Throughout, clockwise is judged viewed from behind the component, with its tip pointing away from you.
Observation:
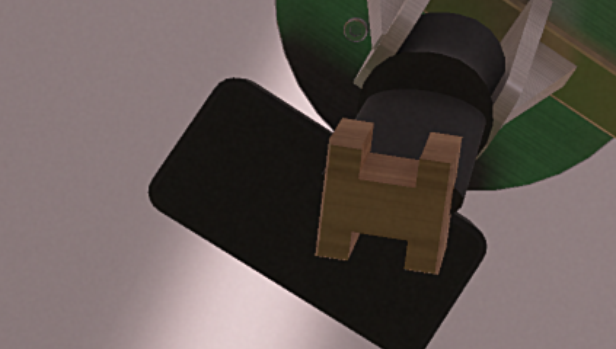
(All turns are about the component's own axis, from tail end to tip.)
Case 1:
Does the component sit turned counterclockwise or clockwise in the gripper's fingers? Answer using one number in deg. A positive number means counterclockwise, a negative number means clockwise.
-25
